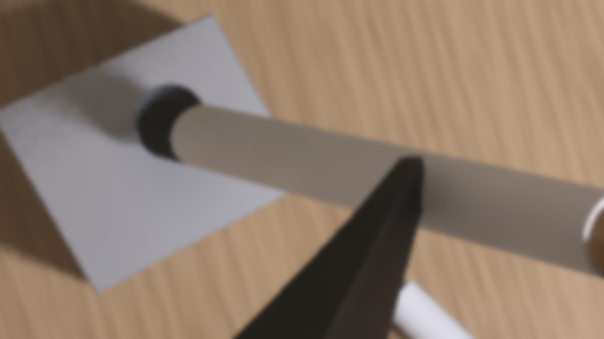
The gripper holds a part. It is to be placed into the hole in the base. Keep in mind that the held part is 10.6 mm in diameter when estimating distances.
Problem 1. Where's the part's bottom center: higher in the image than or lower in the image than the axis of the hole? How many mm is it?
Lower, 2.8 mm
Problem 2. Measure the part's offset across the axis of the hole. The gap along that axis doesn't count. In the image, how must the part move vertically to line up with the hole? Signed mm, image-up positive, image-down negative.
+2.8 mm
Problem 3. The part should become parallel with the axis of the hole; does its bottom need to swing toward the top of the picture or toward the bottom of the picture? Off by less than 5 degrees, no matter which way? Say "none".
Down
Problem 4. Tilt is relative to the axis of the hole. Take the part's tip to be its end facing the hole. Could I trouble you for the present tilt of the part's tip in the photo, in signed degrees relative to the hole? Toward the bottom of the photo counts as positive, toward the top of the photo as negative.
-10°
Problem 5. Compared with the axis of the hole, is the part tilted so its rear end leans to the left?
No
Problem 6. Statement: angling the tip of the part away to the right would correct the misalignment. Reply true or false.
true
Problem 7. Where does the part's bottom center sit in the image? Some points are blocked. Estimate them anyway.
(166, 127)
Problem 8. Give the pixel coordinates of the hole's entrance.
(169, 115)
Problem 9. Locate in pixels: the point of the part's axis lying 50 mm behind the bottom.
(321, 164)
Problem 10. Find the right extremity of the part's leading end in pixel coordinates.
(191, 127)
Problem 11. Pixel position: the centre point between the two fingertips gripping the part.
(543, 166)
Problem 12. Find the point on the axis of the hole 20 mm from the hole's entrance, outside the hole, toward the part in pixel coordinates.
(169, 105)
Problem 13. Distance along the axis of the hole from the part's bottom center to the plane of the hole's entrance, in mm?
Hard to tell when looking along the axis: about 0 to 23 mm. A look from the side would settle it.
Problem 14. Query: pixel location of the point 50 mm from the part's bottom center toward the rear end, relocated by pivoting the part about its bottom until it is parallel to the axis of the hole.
(164, 99)
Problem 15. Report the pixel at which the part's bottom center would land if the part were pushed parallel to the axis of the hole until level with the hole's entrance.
(167, 131)
